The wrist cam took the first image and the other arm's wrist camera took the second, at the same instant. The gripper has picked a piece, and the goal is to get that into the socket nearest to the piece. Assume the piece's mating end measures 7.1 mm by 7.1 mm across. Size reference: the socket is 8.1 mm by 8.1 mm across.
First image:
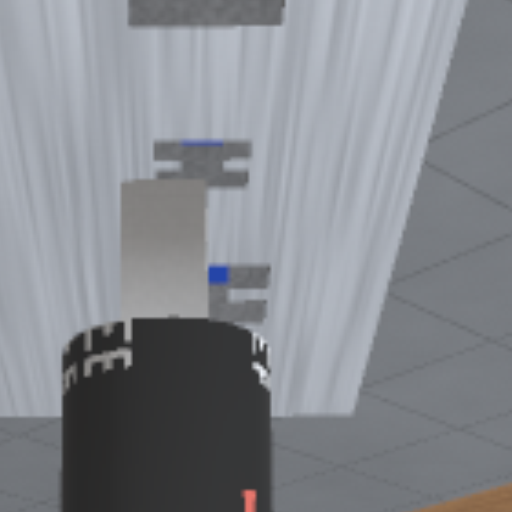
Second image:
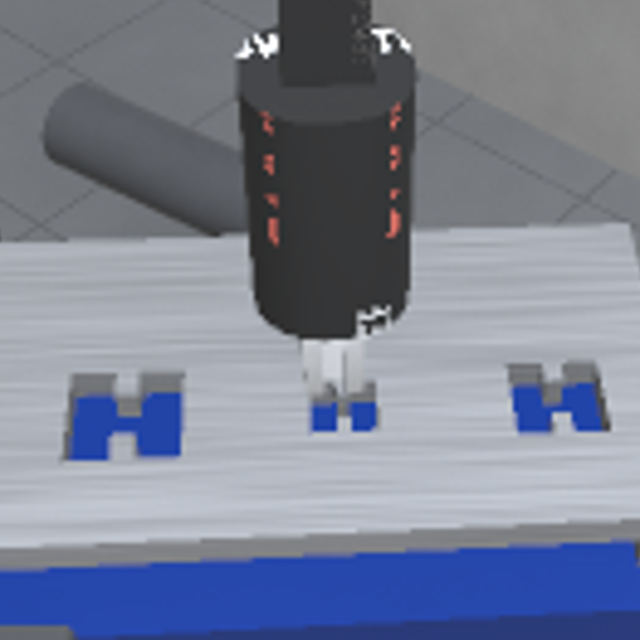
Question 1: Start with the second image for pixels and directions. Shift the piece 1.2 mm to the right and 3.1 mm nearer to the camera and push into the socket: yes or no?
No. Turn the piece 2 deg clockwise, as seen from its back end. Then make that move, and guide it straight in.
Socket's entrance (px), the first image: (201, 164)
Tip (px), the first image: (165, 198)
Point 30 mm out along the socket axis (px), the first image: (205, 499)
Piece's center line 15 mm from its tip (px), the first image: (166, 361)
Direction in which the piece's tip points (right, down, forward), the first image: [-0.01, -0.97, 0.26]
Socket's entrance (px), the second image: (343, 405)
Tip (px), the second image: (332, 373)
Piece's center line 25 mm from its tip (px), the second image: (329, 219)
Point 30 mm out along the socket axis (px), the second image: (341, 221)
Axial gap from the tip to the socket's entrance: 2.6 mm
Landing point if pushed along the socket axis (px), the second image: (333, 386)
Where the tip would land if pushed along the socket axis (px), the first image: (165, 171)
